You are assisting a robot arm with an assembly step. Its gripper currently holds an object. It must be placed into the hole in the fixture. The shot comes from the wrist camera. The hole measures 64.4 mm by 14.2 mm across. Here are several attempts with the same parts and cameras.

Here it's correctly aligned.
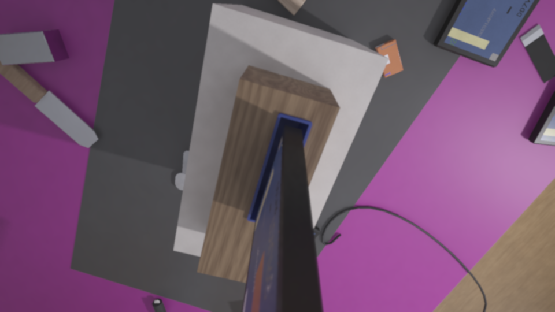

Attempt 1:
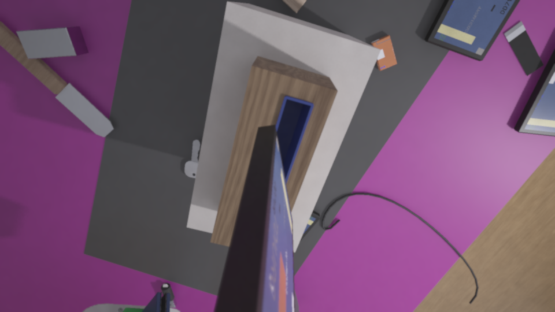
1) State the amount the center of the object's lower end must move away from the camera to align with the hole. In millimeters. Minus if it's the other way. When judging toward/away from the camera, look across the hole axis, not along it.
-1.4
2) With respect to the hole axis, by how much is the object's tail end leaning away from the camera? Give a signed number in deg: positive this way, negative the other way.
0

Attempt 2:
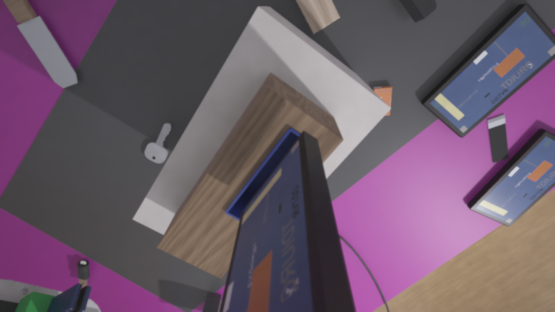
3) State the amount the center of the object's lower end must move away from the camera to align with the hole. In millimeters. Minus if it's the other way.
+8.6
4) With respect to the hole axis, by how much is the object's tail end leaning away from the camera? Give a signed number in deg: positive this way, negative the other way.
0

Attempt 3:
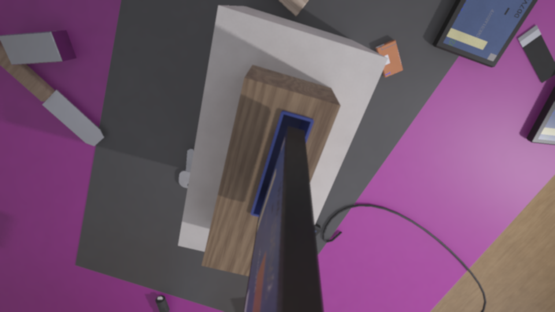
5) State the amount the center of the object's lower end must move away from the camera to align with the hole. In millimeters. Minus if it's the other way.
+0.3
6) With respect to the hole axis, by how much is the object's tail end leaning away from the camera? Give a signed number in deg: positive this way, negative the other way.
0
